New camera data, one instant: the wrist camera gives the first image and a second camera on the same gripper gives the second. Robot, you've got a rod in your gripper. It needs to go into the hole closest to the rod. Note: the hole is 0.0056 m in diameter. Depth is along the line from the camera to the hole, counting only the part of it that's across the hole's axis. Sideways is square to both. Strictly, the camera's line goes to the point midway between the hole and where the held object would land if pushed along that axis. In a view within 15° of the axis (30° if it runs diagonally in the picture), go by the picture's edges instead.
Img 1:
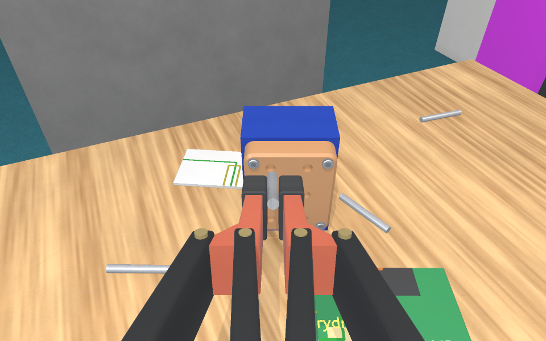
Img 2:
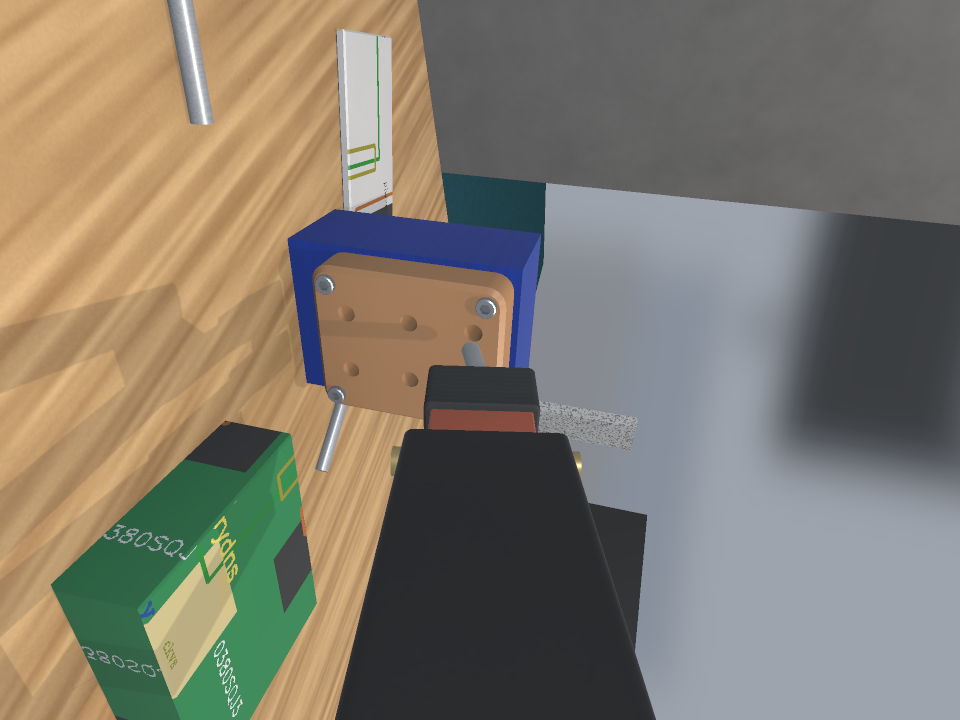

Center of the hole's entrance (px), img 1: (270, 168)
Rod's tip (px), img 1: (272, 175)
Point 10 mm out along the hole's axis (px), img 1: (270, 180)
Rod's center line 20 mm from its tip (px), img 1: (272, 187)
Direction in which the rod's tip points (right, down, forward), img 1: [-0.01, -0.27, 0.96]
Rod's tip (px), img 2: (470, 349)
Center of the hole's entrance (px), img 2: (473, 333)
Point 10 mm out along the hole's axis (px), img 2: (464, 349)
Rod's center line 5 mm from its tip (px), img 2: (473, 358)
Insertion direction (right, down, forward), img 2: [0.25, -0.49, 0.83]
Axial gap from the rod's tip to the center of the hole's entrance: 7.9 mm
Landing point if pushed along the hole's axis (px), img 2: (477, 336)
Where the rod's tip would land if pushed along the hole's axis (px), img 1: (272, 166)
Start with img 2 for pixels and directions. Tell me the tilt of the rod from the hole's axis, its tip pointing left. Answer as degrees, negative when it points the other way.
+23
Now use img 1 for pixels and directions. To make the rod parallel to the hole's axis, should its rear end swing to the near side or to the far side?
Far side
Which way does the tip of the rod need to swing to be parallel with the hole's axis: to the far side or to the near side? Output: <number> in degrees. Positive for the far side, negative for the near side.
-25
